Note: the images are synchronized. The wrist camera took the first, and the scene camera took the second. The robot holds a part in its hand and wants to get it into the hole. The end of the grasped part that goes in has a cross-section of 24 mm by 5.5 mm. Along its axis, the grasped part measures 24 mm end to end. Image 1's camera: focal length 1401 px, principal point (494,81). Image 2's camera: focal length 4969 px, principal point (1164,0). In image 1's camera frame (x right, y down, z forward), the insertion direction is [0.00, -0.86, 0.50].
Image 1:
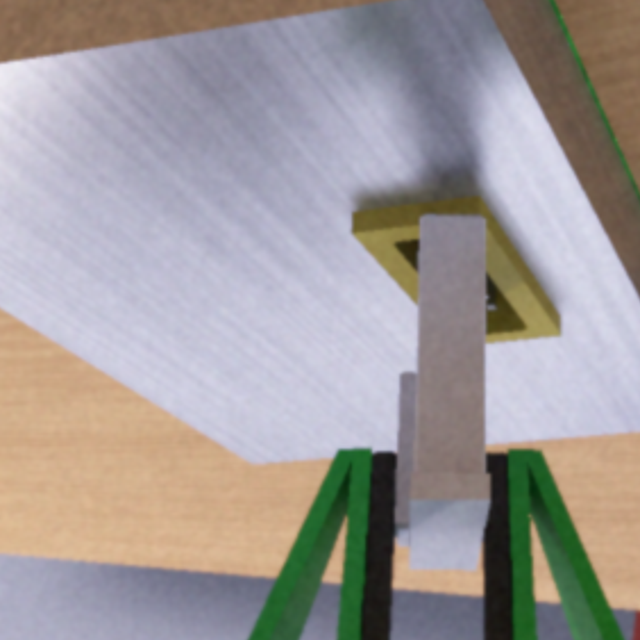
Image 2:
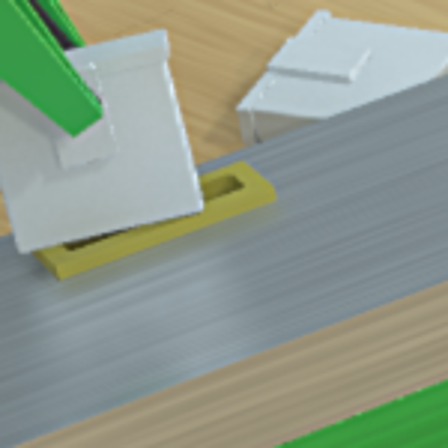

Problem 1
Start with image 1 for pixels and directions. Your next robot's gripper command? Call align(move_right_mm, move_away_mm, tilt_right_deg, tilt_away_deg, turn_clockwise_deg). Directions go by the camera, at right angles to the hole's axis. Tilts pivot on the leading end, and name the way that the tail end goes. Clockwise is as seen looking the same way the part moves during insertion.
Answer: align(1.5, 5.2, 0, 0, -19)
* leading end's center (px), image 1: (449,269)
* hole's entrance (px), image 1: (465,289)
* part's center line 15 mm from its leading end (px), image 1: (447,432)
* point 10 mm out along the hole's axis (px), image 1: (464,393)
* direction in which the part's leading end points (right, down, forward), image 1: [0.00, -0.86, 0.50]
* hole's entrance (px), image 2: (150,212)
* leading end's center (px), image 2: (111,225)
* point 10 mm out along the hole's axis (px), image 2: (132,143)
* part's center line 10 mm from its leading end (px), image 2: (92,156)
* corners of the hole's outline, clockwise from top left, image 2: (53,237), (230,173), (247,186), (68,252)
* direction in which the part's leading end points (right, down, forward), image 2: [0.16, 0.91, 0.39]
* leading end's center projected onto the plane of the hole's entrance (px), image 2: (111,226)
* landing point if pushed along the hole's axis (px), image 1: (449,267)
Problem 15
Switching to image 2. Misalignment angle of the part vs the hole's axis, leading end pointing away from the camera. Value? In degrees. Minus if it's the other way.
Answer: 0.0
